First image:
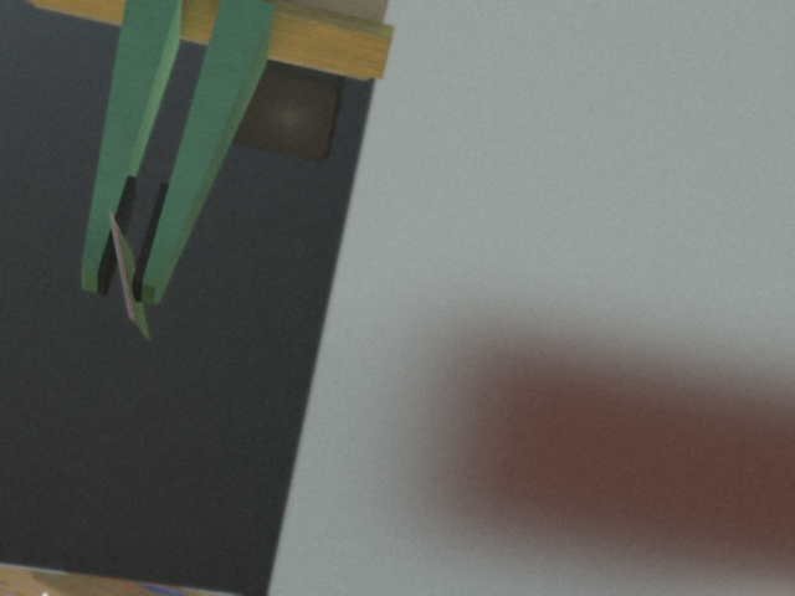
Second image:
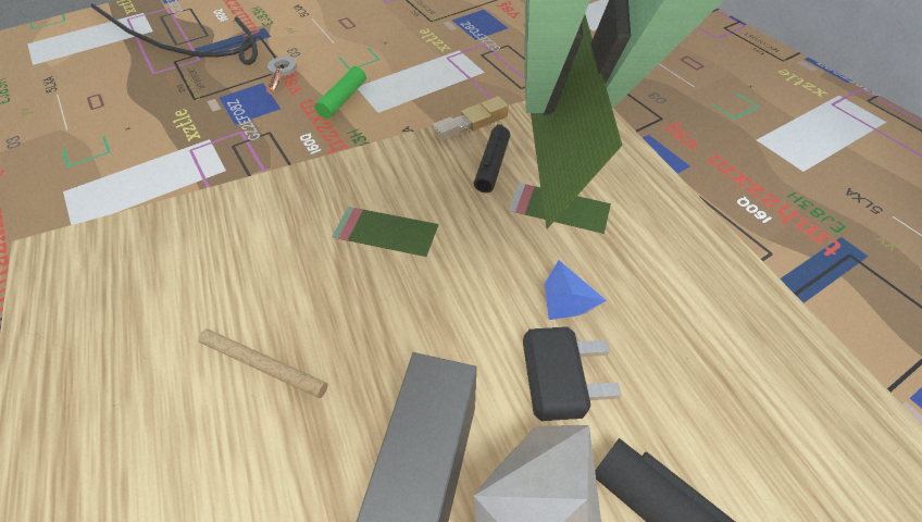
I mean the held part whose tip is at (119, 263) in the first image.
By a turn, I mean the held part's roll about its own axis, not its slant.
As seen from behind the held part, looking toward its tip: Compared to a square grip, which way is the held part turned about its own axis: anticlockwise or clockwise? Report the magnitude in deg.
clockwise, 24 degrees
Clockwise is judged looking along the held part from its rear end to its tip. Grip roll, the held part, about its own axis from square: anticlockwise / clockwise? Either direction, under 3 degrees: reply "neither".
clockwise
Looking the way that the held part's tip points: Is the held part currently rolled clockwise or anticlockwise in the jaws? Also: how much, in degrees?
clockwise, 24 degrees
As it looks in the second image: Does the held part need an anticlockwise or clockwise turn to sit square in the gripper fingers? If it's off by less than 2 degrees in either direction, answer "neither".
anticlockwise
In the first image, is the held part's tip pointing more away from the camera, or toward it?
toward
